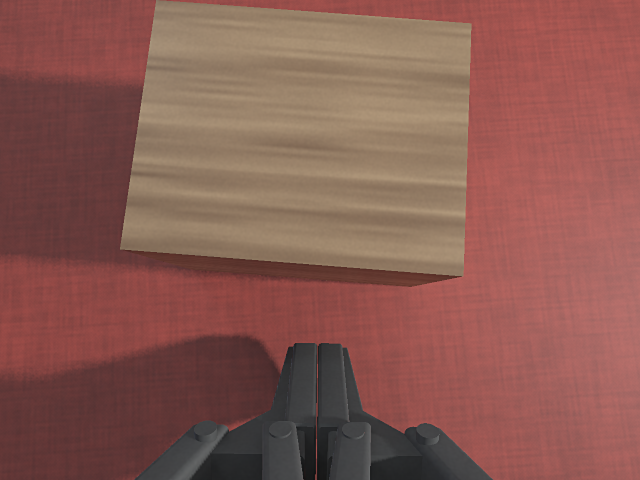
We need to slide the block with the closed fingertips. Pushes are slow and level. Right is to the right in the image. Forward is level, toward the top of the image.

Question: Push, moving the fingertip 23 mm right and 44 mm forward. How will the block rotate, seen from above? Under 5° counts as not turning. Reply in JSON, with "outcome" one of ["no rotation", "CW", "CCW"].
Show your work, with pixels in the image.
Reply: The push goes from (317, 378) to (391, 230).
In the image, it goes mostly up.
The center of mass is at (306, 168). Projected to the push's height, it's at (307, 182).
The push's line passes right of the center of mass.
Pushing up, right of the center of mass, turns it counterclockwise.
Answer: {"outcome": "CCW"}
